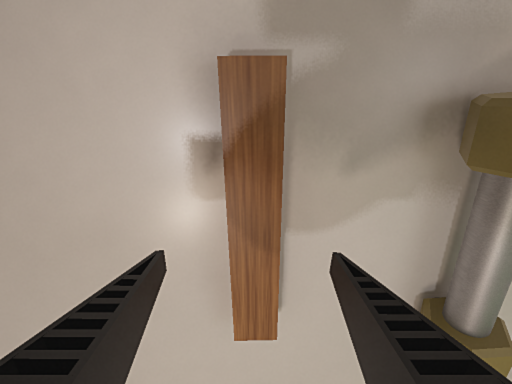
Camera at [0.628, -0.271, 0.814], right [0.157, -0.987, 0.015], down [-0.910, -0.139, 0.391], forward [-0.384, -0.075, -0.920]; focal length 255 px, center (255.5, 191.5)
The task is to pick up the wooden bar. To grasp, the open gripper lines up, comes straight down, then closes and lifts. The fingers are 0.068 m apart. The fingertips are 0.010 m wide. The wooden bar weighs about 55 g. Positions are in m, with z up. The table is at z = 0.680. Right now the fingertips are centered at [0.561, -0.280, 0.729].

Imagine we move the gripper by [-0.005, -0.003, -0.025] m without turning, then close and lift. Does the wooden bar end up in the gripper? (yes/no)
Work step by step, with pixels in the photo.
Open fingertips: [187, 237] and [320, 239]
Their height above the table: 0.024 m
Way in: clear.
Between the pads: nothing. They close 0.003 m short of it.
Answer: no

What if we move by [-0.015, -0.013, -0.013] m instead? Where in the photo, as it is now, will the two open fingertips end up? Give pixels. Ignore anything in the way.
[200, 272] and [341, 273]

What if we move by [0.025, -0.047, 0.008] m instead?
[292, 234] and [479, 237]
